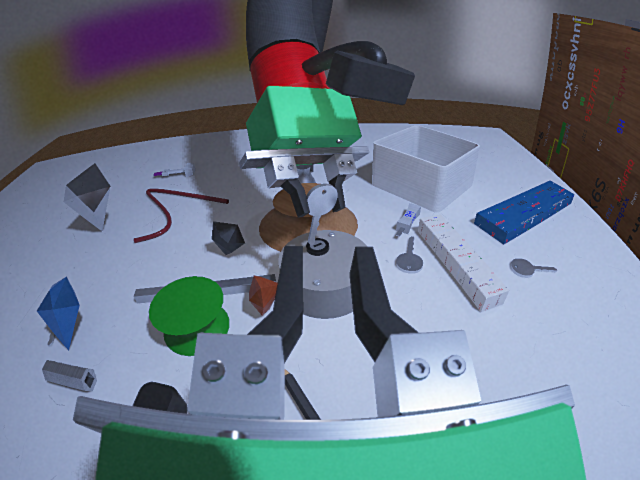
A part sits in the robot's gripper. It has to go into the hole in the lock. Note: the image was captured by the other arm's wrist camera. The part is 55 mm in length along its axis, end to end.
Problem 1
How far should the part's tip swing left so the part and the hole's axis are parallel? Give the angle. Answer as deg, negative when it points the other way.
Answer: -13

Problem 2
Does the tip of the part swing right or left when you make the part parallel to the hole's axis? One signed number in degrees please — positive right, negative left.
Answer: 13

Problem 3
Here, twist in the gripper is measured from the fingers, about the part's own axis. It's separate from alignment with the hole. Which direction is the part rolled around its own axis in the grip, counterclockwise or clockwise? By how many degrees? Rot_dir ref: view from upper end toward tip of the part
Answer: Unclear from this view: probably between 18° clockwise and 27° counterclockwise. I'd look again from closer, or from another side.

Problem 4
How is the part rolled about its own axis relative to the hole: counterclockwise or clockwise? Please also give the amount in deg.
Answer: Unclear from this view: probably between 23° clockwise and 22° counterclockwise. A closer look or another angle would help.

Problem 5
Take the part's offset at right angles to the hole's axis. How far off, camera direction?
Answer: 8 mm too close to the camera.

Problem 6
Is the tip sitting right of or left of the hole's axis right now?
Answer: Left

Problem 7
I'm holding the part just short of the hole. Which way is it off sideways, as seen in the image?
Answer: Left.
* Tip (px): (311,244)
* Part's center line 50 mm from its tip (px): (323,191)
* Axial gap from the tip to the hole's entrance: 7 mm
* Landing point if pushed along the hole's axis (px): (312,251)
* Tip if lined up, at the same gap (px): (317,238)
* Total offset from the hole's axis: 10 mm
